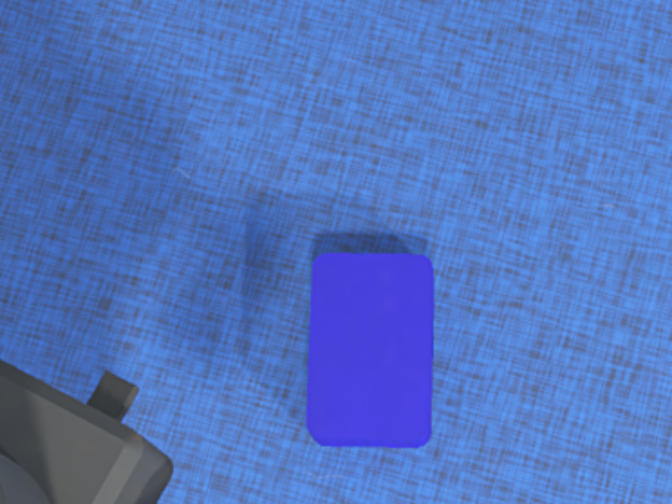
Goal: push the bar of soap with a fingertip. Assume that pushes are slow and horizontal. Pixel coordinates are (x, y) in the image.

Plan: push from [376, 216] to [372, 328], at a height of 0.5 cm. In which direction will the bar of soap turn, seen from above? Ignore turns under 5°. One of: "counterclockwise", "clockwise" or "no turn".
no turn
